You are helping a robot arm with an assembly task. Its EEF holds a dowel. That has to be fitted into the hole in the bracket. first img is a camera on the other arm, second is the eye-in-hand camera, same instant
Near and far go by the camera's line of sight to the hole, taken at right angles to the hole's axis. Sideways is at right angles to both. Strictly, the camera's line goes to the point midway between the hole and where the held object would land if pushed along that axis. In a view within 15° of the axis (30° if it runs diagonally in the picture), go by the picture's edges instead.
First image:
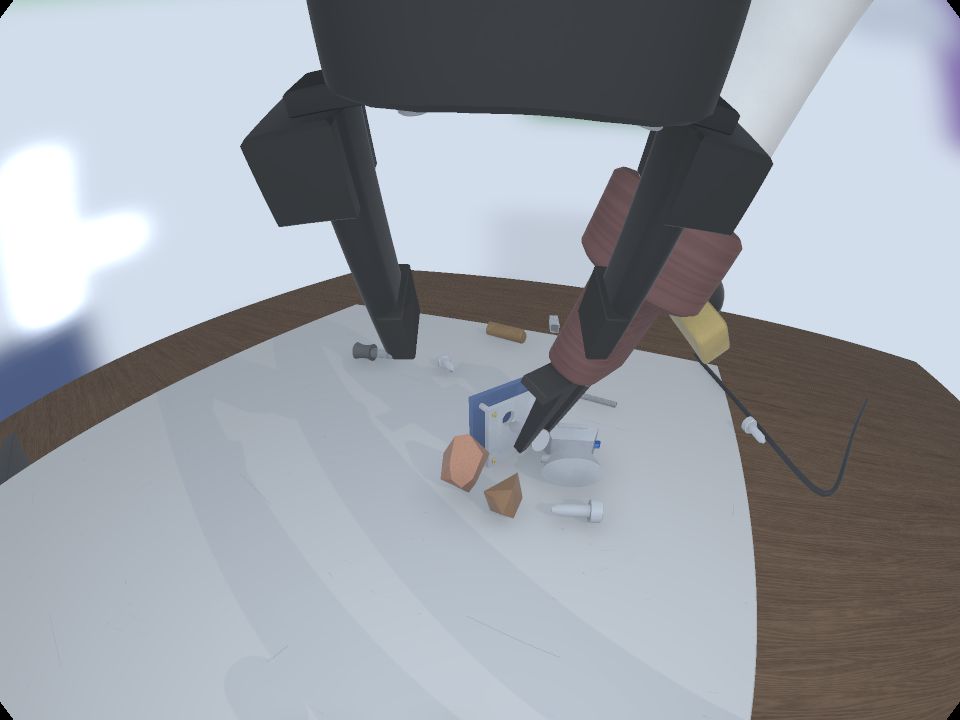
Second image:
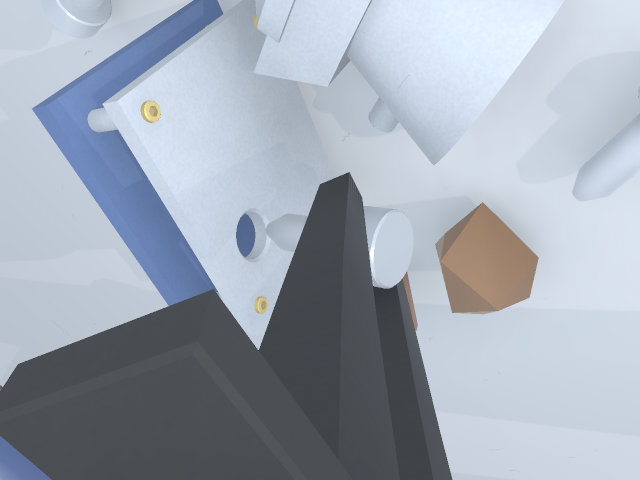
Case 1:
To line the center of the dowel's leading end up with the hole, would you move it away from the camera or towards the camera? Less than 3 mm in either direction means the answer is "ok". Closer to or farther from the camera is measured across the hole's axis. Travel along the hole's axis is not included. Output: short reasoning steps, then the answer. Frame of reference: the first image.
The first image: tip at (510, 424), hole at (509, 418)
The second image: tip at (271, 229), hole at (254, 235)
Let g be the gap along the axis, d the offset away from the first image's camera, and s the offset downward in the first image
s ≈ 3.2 mm
In the first image it looks 3.4 mm out along the axis: 0.78 g + 0.62 d = 3.4
In the second image it looks -1.5 mm across the axis (down is positive): -1.0 d + 0.1 s = -1.5
Solving: g = 2.9 mm, d = 1.8 mm
Final answer: ok

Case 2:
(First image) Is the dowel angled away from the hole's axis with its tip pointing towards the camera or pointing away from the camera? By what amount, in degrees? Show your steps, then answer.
If it were straight, the dowel would be seen about 52° from end-on
It's seen about 45° from end-on
Its back end leans 52 - 45 = 7° towards the camera, so its tip points away from the camera
Final answer: away, 7°
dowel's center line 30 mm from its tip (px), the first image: (535, 437)
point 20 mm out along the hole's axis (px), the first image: (525, 430)
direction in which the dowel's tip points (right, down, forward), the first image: [-0.56, -0.20, 0.81]
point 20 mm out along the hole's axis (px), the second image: (320, 235)
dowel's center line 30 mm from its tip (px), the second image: (369, 245)
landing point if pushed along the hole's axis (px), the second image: (262, 229)
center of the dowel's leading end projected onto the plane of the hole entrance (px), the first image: (507, 422)
